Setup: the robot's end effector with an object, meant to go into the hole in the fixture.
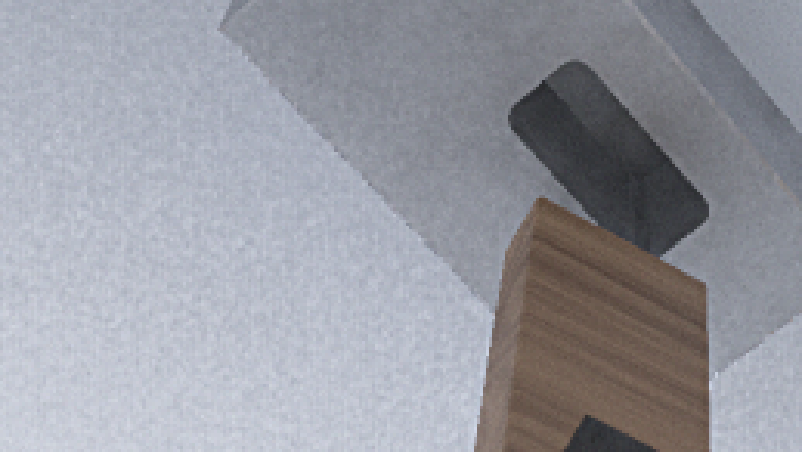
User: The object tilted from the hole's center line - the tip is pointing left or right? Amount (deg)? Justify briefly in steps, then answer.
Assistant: Tip at [606, 270]
20 mm back along its center line: [599, 381]
If it were straight, that would be at [607, 376]
The difference has a component of 7.8 px left
At about 12.51 px/mm, that's 7.8 / 12.51 = 0.6 mm
Its rear end leans asin(0.6 / 20) = 2° that way, so its tip points right
Final answer: 2 deg right
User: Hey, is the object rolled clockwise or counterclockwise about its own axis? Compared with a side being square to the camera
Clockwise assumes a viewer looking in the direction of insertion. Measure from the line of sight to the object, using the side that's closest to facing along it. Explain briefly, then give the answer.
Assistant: Across its tip, its midline runs from [520, 225] to [690, 314]
Square to the camera, that would run from [509, 263] to [703, 276]
So it's rolled about 26° clockwise
Final answer: Clockwise
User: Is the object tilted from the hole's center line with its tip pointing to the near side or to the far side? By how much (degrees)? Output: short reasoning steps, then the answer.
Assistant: Tip at [606, 270]
20 mm back along its center line: [599, 381]
If it were straight, that would be at [607, 376]
The difference has a component of 4.9 px to the far side
At about 11.14 px/mm, that's 4.9 / 11.14 = 0.4 mm
Its rear end leans asin(0.4 / 20) = 1° that way, so its tip points to the near side
Final answer: 1 deg to the near side
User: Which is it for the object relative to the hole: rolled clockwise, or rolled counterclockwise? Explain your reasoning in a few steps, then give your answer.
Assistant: Across its tip, its midline runs from [520, 225] to [690, 314]
Matched to the hole, that would run from [542, 200] to [668, 337]
So it's rolled about 20° counterclockwise
Final answer: Counterclockwise
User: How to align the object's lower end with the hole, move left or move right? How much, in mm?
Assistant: 0.4 mm right
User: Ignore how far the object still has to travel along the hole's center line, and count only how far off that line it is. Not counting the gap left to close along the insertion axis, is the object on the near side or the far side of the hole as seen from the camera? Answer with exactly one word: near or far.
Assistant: far
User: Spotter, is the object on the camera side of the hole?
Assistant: No
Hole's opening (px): [610, 165]
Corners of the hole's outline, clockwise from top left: [499, 116], [577, 52], [717, 213], [640, 271]
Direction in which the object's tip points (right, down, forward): [0.03, -0.57, 0.82]
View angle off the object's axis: 26 deg
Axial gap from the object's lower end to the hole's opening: 8.7 mm
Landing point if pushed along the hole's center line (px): [606, 230]
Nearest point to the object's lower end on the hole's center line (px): [610, 203]
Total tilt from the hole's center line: 2 deg
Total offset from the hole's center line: 6.3 mm
